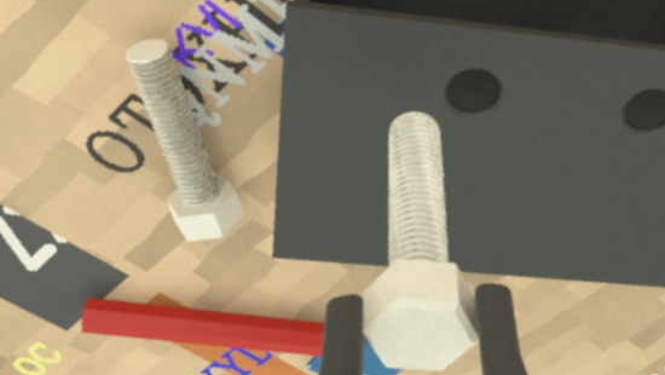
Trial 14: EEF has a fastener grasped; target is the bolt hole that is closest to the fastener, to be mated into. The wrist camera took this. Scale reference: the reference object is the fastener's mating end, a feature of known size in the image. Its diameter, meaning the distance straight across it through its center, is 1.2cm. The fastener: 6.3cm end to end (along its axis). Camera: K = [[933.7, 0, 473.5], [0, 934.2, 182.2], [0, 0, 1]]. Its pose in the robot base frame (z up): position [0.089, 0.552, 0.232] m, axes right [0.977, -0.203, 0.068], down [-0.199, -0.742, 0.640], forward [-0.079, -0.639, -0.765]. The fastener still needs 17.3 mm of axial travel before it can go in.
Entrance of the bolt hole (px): (473, 93)
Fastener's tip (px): (414, 131)
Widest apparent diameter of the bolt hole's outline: 53 px
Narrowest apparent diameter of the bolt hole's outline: 44 px
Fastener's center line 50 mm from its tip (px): (419, 287)
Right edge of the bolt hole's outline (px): (500, 91)
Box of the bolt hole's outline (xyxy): [447, 71, 500, 115]
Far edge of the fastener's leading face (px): (416, 150)
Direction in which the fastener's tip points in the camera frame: [-0.07, -0.64, 0.77]
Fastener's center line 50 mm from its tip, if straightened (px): (419, 287)
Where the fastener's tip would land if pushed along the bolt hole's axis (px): (413, 89)
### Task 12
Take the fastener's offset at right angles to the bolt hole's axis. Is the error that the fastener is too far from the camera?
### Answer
No
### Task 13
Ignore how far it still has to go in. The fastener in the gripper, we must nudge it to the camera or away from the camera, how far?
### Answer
Away from the camera, 2.6 mm.
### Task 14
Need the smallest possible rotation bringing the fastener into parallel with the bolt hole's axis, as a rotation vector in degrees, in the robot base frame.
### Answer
[0, 0, 0]
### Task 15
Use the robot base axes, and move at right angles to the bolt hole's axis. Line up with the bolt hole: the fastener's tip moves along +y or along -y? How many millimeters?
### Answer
-y, 4.9 mm
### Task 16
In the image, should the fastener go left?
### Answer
No
